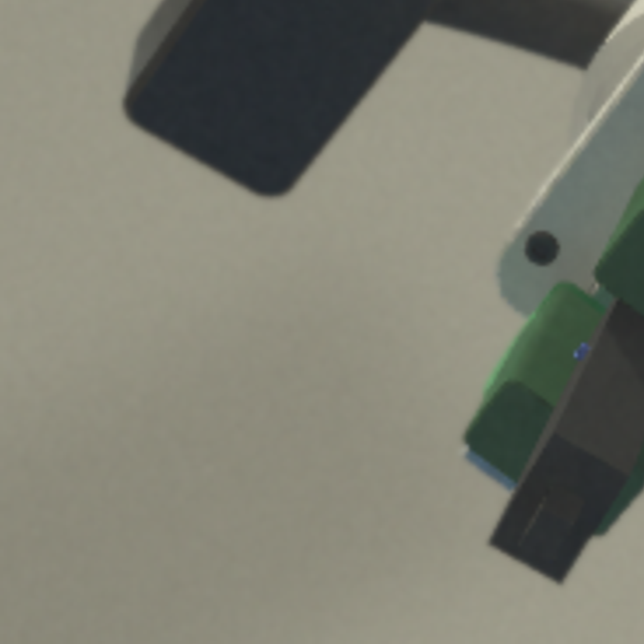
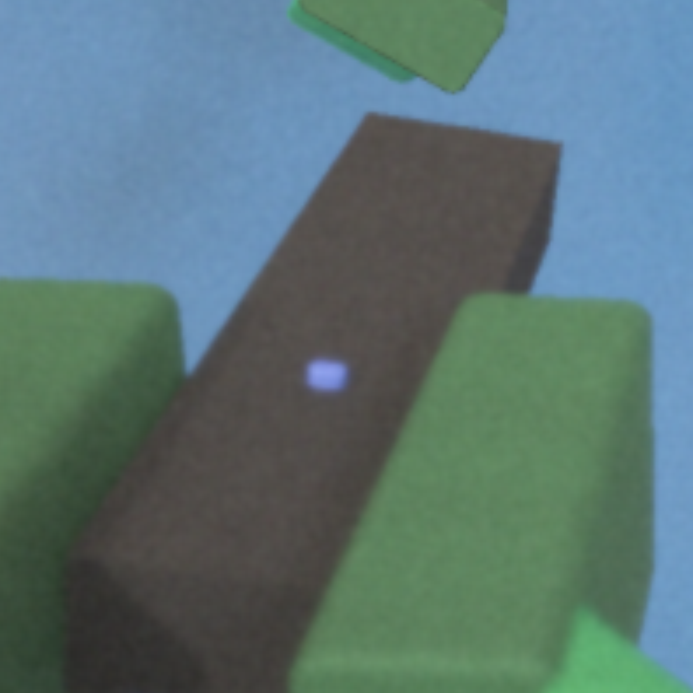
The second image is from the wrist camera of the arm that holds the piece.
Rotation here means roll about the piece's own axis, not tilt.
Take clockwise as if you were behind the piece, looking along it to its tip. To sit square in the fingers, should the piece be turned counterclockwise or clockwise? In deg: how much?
counterclockwise, 8 degrees
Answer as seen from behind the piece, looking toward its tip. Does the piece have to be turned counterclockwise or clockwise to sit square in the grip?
counterclockwise
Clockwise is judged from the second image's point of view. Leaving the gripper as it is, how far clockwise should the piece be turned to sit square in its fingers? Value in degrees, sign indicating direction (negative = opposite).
-8
